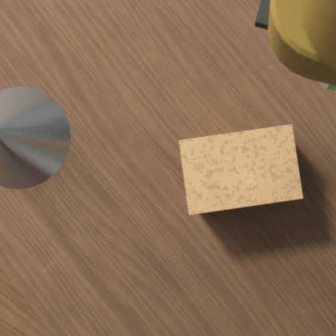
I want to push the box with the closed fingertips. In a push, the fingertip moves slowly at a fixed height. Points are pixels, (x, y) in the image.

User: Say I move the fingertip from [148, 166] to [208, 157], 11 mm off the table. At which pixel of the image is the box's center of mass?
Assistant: [241, 171]

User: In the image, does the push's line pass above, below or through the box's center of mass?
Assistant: Above it

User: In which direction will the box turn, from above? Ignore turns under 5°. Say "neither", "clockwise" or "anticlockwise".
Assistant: clockwise
